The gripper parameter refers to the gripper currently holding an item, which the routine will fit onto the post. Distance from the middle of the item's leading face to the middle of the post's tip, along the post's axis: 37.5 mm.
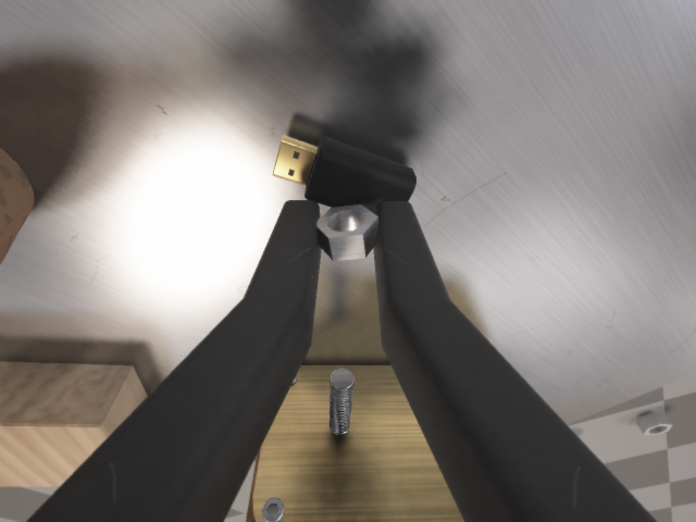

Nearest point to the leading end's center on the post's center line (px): (349, 255)
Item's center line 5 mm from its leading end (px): (345, 220)
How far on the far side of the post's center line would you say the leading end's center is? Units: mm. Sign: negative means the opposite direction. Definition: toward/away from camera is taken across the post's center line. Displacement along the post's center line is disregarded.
3.5
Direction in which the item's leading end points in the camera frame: [0.13, 0.77, 0.63]
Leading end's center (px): (349, 244)
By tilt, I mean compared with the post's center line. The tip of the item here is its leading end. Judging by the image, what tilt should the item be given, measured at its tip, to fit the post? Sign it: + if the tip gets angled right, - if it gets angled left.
-10°
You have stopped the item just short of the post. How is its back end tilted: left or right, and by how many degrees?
Left, 10°
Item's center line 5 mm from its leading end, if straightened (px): (350, 220)
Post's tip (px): (342, 378)
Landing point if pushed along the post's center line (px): (342, 365)
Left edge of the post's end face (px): (330, 377)
